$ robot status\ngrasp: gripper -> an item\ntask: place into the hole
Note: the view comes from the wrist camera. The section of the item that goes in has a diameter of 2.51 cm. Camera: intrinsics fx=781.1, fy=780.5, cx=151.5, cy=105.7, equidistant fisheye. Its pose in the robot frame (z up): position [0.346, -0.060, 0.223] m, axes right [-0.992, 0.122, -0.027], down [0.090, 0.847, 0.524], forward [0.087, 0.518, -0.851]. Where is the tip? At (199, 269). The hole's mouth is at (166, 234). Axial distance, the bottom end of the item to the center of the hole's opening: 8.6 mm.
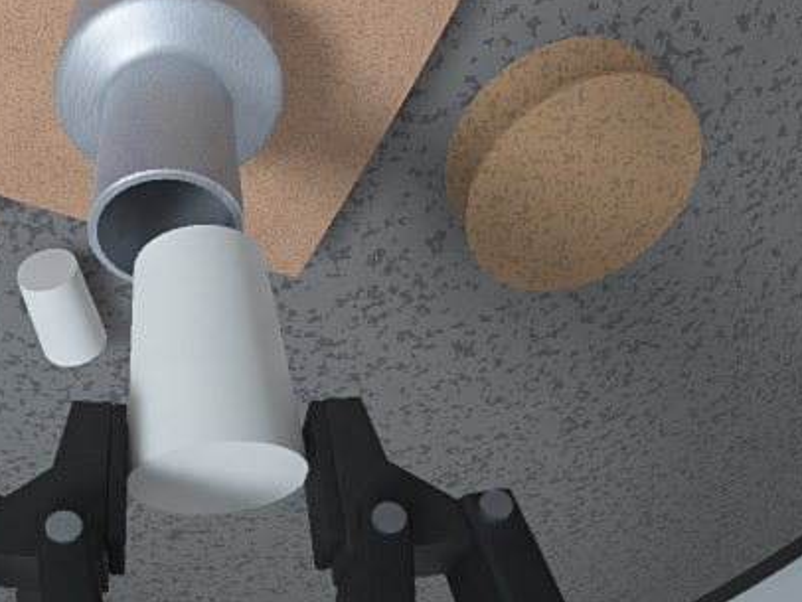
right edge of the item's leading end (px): (264, 265)
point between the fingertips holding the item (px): (216, 424)
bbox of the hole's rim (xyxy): [96, 179, 235, 283]
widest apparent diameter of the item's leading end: 131 px
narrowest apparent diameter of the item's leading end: 83 px
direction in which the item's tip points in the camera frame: [-0.03, -0.62, 0.78]
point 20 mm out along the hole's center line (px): (164, 312)
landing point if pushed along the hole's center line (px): (198, 237)
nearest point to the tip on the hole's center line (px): (165, 266)
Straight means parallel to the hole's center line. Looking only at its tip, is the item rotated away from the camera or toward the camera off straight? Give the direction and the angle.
Toward the camera, 7°
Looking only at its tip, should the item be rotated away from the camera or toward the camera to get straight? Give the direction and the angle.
Away from the camera, 7°
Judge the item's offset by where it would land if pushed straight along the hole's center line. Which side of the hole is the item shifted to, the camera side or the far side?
The far side, 1 mm.
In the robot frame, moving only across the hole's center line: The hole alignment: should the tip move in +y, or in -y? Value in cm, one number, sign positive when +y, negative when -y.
-0.1
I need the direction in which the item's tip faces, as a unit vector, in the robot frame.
[0.04, -0.12, -0.99]
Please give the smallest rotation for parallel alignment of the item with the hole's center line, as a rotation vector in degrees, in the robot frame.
[7, 2, 0]
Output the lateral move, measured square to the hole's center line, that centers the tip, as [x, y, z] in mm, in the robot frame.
[6.0, -1.4, 0.0]
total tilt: 7°
